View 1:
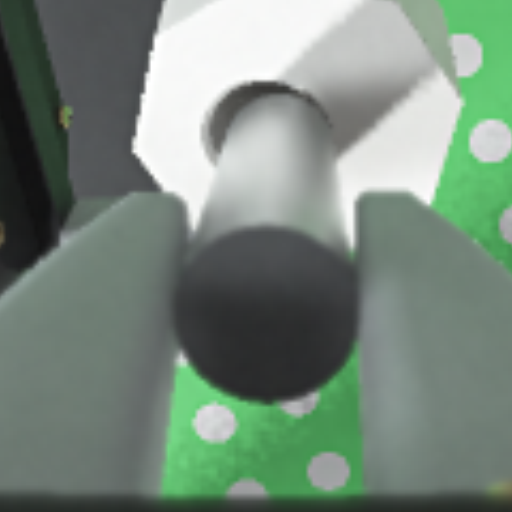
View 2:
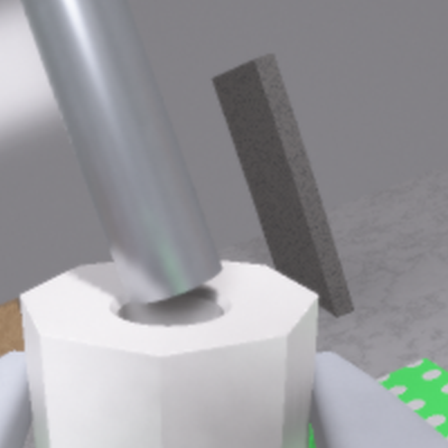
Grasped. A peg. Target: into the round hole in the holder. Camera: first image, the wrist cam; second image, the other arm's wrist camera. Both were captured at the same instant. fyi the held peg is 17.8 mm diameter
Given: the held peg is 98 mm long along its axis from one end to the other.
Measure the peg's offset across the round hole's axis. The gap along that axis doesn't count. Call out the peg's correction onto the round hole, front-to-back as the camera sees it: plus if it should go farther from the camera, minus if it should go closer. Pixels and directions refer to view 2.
-2.2 mm

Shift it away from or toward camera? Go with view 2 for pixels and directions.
Toward

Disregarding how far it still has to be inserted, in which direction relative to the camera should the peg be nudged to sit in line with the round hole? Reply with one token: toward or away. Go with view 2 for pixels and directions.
toward

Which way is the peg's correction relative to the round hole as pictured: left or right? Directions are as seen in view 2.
Left

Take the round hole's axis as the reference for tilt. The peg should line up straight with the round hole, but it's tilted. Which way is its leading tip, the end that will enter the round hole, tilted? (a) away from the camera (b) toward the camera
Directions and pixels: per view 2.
b

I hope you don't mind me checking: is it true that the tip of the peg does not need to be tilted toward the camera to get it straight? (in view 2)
Yes

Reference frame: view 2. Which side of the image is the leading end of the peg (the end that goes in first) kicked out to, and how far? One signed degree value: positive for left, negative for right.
-19°

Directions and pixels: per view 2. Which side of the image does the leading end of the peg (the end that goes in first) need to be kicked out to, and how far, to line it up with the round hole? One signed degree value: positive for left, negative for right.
19°

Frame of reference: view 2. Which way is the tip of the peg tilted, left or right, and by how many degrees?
Right, 19 degrees
